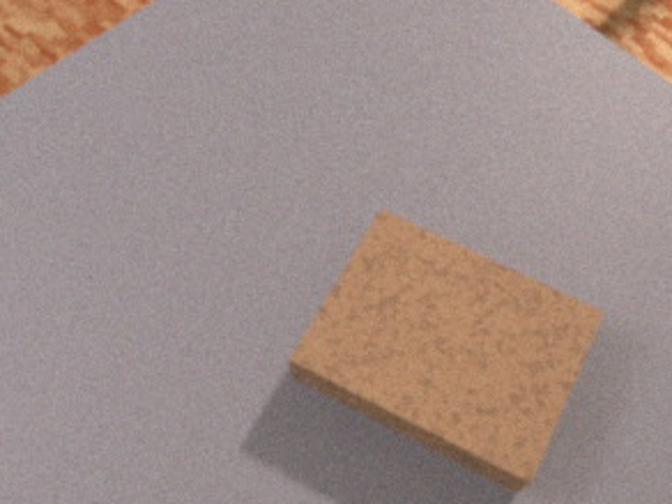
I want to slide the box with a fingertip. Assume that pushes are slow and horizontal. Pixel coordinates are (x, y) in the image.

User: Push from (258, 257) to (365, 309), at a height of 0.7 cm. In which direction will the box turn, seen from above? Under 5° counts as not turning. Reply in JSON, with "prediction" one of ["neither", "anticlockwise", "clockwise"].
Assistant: {"prediction": "neither"}
